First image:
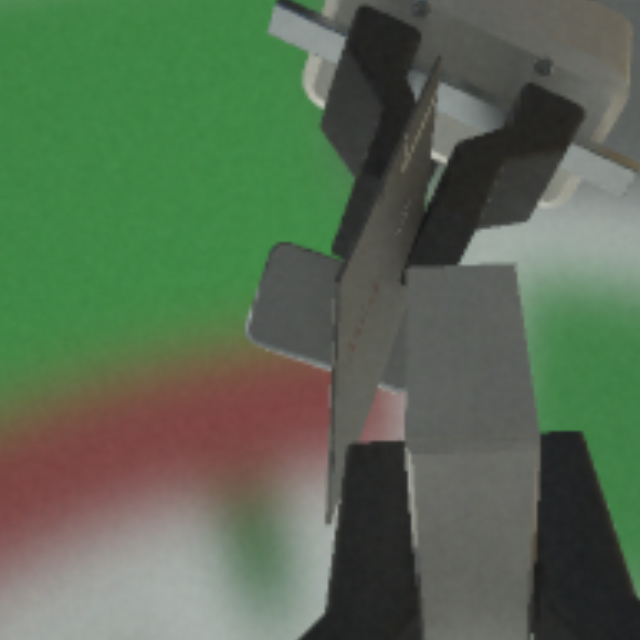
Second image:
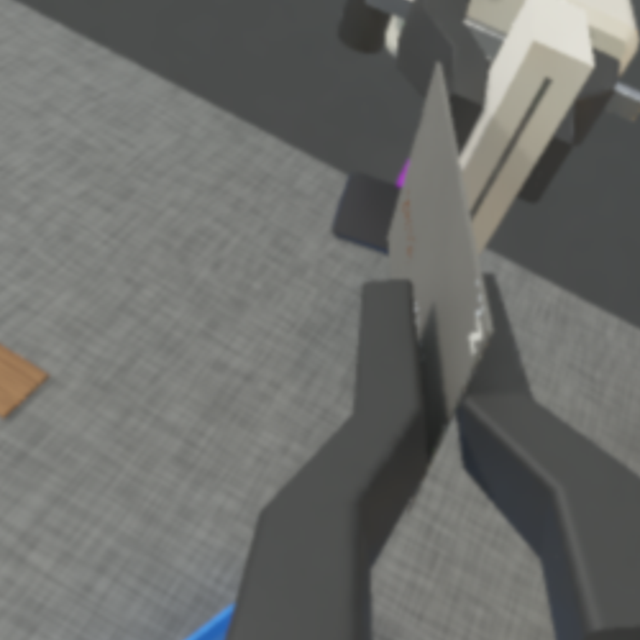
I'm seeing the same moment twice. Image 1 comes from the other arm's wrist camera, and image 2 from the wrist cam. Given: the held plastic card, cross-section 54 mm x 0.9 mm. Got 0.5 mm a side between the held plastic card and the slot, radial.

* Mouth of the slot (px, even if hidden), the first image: [464, 440]
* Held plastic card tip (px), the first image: [331, 417]
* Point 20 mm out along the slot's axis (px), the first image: [460, 365]
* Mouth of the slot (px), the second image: [497, 170]
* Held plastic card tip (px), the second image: [411, 157]
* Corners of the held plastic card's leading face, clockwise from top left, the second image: [435, 67], [438, 67], [392, 232], [389, 232]
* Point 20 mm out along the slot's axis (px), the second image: [494, 214]
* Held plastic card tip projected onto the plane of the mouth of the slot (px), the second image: [412, 156]
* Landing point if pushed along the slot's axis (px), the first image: [331, 420]

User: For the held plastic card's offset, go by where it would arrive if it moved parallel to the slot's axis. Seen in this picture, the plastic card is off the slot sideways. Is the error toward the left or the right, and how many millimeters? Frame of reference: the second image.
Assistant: Toward the left, 22.3 mm

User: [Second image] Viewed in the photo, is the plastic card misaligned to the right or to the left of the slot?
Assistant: Left

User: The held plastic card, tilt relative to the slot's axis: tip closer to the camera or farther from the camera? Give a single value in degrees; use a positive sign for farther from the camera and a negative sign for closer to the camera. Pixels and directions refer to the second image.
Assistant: -2

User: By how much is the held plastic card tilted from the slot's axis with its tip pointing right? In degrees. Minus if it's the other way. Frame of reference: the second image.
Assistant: -11

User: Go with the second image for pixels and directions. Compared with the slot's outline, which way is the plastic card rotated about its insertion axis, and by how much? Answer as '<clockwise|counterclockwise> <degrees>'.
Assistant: counterclockwise 8

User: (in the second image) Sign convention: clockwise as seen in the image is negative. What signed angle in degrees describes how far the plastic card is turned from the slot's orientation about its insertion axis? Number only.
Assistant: 8

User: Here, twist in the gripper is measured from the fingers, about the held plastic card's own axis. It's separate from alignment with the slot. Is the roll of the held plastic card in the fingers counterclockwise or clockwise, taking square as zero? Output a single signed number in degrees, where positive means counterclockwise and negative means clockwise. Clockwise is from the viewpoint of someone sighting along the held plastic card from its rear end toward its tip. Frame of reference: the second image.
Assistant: -16

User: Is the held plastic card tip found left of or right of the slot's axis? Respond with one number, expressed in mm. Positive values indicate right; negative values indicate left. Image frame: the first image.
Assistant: -21.9

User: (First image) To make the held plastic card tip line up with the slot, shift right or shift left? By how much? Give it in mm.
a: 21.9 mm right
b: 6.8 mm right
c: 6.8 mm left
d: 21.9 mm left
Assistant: a
